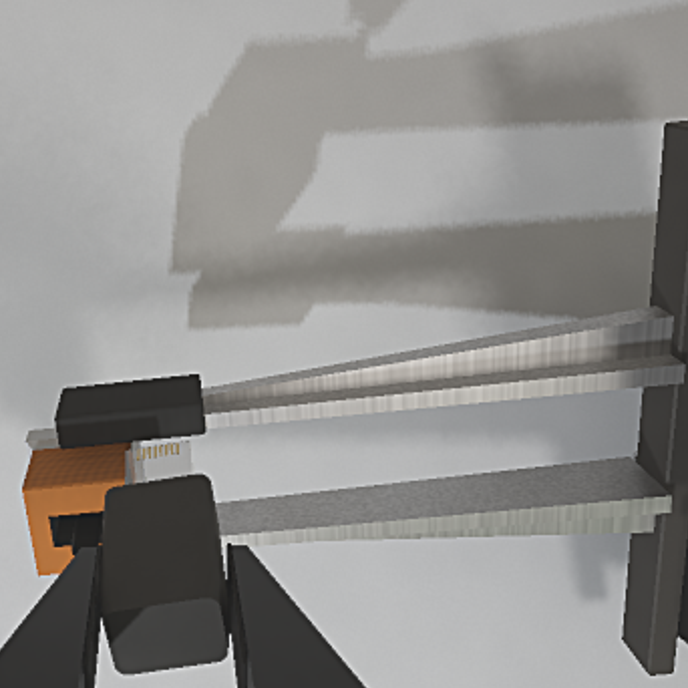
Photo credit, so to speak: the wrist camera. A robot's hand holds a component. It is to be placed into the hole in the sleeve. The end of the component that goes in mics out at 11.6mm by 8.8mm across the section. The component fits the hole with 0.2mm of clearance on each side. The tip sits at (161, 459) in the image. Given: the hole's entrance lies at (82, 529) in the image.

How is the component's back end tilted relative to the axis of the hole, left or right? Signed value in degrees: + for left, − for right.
-1.3
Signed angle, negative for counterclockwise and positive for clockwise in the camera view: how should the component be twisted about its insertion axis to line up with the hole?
3.8°
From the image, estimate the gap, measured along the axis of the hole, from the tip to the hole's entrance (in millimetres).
3.2 mm
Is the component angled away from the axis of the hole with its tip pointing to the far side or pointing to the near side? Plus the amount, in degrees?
Near side, 5.5 deg
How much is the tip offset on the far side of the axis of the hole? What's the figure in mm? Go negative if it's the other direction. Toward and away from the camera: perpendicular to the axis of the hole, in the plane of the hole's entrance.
-17.7
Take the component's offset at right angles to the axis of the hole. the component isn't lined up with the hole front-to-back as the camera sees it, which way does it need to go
back, away from the camera
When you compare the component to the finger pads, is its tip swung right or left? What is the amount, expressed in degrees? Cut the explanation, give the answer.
Left, 0.7 deg
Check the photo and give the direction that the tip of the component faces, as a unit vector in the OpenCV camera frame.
[-0.02, -0.44, 0.90]
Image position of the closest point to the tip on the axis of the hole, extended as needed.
(80, 538)
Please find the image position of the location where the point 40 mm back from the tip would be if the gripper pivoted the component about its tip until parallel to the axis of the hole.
(161, 595)
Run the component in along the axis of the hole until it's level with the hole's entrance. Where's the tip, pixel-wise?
(161, 451)
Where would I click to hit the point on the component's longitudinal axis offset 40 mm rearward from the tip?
(165, 617)
